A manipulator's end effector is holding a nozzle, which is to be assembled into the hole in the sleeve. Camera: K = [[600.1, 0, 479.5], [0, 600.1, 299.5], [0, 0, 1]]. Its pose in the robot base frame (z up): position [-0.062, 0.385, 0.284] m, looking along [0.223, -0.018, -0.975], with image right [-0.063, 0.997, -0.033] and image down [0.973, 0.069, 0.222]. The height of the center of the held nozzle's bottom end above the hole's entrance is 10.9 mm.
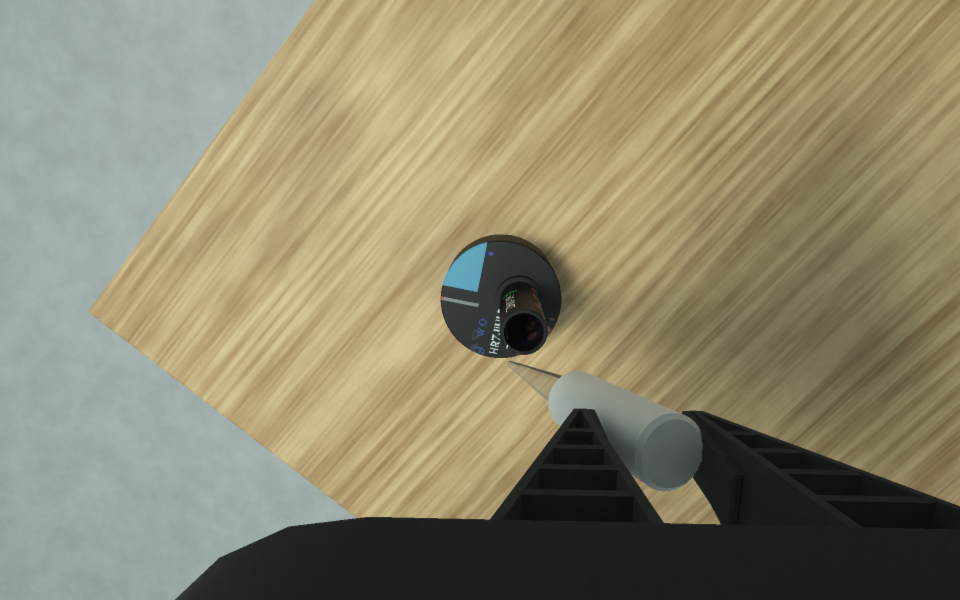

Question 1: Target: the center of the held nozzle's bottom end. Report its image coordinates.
[509, 363]

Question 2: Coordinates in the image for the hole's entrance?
[523, 332]

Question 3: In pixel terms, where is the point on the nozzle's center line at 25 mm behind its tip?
[537, 379]

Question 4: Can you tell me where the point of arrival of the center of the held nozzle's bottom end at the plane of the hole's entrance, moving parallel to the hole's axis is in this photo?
[509, 353]

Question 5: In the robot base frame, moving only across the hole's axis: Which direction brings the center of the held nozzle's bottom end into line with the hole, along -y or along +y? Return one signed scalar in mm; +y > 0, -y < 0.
+4.5

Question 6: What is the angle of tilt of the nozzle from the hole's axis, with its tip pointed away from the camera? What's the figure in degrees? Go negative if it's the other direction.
+6

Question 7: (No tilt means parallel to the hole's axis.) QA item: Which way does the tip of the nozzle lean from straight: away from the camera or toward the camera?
The tip leans 6° away from the camera.

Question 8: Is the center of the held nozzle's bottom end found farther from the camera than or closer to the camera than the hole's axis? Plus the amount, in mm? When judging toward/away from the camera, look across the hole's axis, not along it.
7.4 mm farther

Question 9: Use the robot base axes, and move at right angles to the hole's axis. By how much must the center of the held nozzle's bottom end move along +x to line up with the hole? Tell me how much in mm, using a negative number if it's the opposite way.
-8.3

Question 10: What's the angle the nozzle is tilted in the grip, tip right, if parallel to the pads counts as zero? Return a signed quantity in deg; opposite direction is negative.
-18

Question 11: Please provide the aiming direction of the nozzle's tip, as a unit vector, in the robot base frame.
[0.15, -0.31, -0.94]

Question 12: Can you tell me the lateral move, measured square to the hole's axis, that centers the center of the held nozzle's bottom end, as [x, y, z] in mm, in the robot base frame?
[-8.3, 4.5, 0.0]
